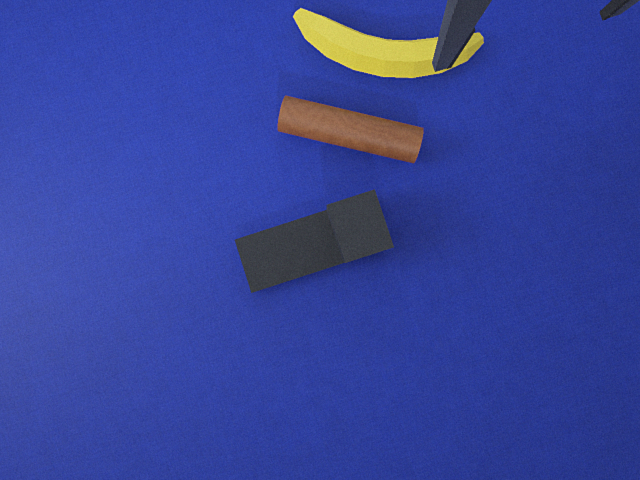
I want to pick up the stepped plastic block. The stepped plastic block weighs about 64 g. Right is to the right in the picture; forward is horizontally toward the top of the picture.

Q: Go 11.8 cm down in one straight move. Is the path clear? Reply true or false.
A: false
